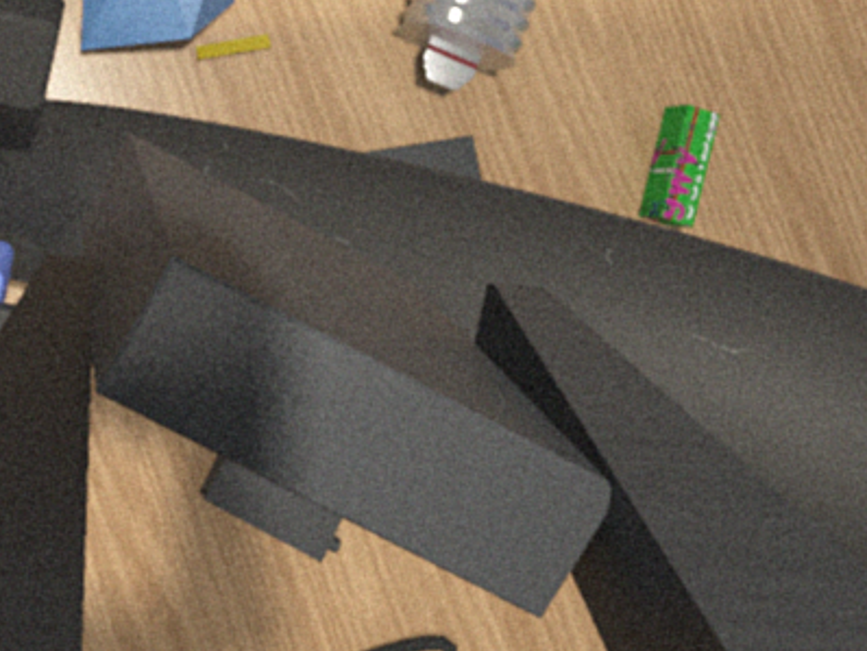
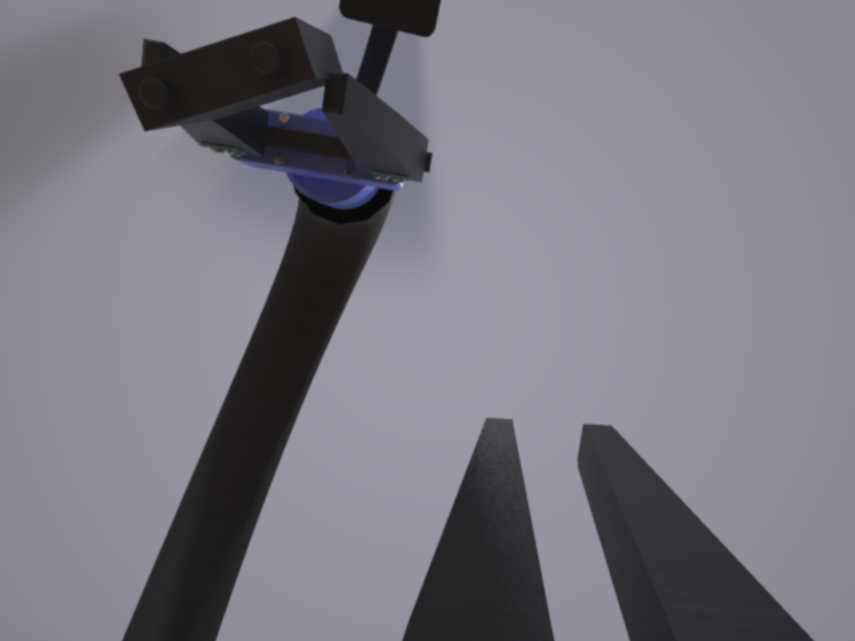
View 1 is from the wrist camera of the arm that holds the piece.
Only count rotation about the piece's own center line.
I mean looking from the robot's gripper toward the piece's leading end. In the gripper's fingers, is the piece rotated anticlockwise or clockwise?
Clockwise
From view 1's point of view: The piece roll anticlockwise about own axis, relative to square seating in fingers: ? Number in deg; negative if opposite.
-25
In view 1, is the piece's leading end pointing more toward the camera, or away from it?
Away
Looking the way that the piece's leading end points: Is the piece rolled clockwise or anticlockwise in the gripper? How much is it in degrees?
Clockwise, 25°
